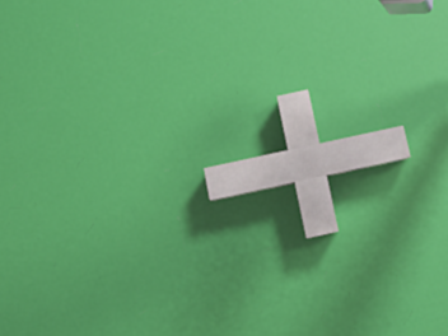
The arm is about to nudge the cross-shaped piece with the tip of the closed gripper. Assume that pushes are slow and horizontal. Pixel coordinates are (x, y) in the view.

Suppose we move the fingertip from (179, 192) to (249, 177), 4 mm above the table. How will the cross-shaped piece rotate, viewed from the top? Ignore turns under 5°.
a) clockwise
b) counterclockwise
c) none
c
